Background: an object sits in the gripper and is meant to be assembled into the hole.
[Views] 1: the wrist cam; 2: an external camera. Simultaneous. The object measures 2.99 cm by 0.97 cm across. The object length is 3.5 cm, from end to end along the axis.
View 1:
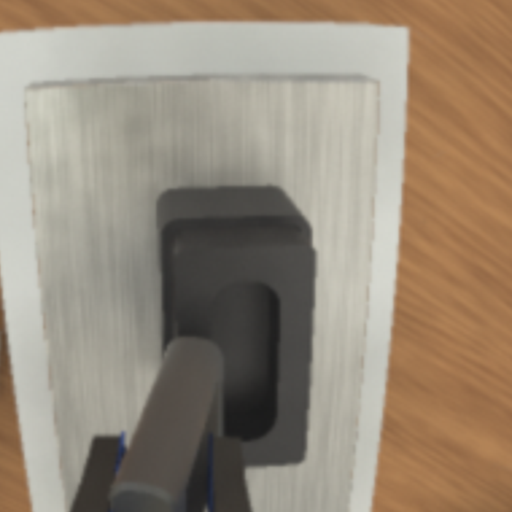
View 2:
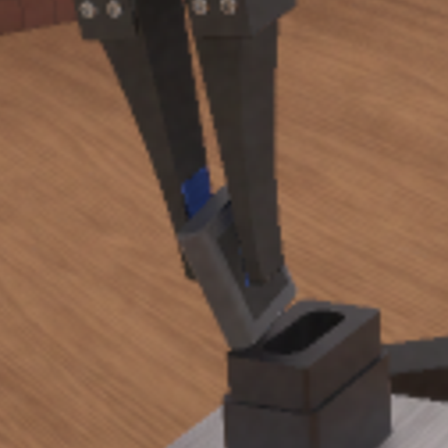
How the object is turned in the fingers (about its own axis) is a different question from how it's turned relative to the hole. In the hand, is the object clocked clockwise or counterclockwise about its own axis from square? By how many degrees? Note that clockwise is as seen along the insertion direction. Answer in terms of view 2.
counterclockwise, 1 deg
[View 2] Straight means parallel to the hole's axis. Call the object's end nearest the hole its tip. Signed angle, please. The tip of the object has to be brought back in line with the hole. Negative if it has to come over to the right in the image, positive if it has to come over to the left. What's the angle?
20°
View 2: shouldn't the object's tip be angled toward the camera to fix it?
yes
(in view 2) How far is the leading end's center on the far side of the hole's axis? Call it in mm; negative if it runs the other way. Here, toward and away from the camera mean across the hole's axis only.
0.1
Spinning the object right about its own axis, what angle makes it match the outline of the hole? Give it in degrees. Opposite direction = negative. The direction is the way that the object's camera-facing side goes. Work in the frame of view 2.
1
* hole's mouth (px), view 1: (245, 365)
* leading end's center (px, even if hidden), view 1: (196, 402)
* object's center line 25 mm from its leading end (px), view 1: (162, 506)
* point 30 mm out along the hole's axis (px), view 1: (272, 456)
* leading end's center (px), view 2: (264, 320)
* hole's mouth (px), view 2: (304, 331)
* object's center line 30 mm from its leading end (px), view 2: (219, 223)
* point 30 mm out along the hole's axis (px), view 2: (298, 224)
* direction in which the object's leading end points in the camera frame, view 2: [0.42, 0.83, 0.37]
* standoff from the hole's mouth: 3.7 mm
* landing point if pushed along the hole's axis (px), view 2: (265, 333)
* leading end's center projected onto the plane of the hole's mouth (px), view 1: (194, 392)
